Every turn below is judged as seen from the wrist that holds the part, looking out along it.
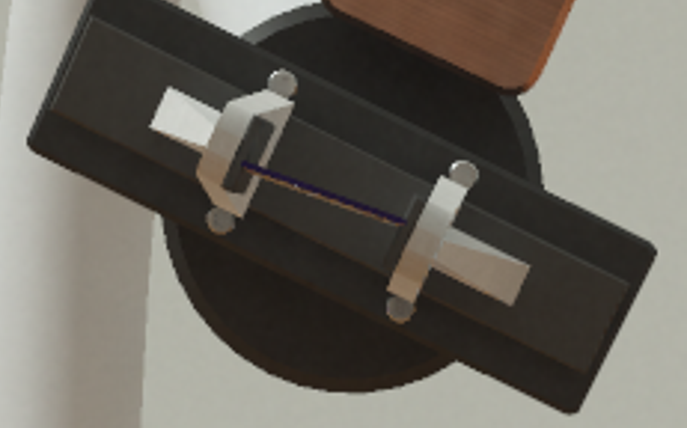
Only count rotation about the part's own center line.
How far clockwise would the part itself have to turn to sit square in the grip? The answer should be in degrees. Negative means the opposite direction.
-6
